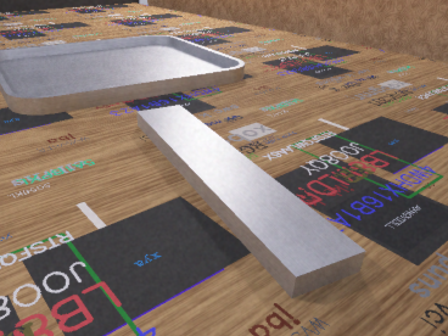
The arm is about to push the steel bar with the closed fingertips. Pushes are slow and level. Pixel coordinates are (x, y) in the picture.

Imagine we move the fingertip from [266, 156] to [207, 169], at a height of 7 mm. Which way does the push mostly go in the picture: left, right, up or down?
left

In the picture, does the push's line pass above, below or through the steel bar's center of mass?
Through it

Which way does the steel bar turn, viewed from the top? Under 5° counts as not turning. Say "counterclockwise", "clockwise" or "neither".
neither
